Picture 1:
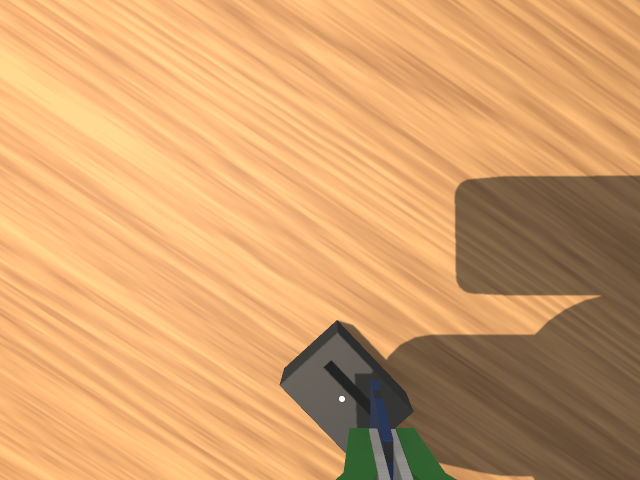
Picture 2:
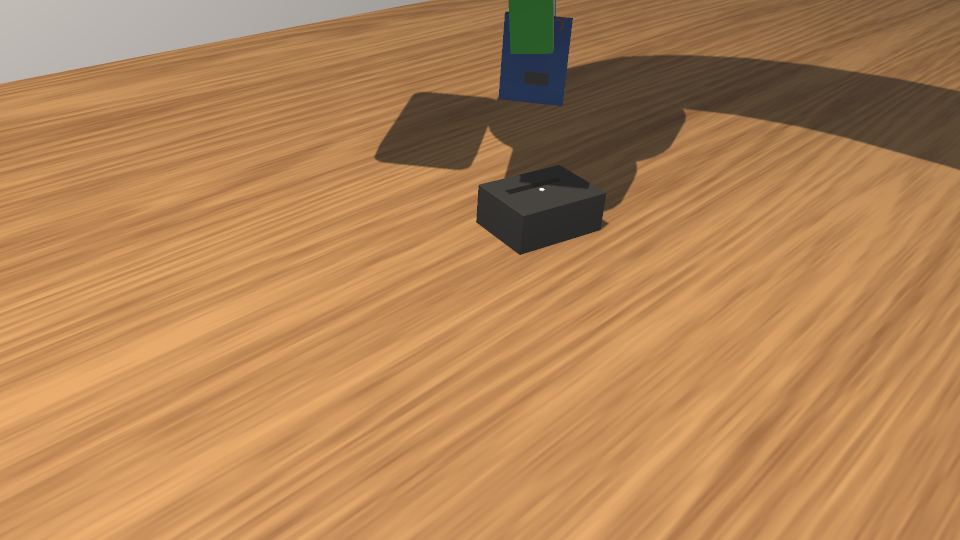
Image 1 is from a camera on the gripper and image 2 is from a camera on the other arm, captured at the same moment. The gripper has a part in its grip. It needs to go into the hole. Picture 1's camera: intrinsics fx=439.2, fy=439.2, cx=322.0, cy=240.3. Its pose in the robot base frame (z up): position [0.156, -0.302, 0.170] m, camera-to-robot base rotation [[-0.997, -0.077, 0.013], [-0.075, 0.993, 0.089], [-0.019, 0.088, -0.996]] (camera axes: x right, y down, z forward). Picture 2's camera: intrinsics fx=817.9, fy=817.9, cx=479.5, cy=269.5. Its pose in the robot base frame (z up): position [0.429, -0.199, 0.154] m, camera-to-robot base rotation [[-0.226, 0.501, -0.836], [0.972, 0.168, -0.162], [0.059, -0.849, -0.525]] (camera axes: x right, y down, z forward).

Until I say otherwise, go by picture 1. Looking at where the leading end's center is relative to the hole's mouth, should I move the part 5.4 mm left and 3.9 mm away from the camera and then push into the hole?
No. Roll the part 43 degrees counterclockwise, as seen from its tail end. Then make that move, and guide it straight in.
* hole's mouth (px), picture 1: (352, 389)
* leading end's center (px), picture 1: (373, 420)
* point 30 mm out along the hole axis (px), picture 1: (356, 433)
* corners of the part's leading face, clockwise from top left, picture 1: (370, 379), (377, 379), (377, 460), (369, 460)
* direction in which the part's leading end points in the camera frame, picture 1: [0.02, -0.09, 1.00]
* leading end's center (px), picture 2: (530, 102)
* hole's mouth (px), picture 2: (534, 185)
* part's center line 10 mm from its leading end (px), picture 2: (533, 75)
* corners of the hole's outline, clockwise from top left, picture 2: (504, 190), (556, 176), (562, 180), (510, 193)
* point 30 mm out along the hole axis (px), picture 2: (541, 111)
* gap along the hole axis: 31.5 mm
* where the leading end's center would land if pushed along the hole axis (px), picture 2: (523, 178)
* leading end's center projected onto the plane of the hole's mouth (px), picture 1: (365, 376)

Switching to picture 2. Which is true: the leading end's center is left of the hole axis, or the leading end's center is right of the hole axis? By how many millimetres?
4.4 mm left

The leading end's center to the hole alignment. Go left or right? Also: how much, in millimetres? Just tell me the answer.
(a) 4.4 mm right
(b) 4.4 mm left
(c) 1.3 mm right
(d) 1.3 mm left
a
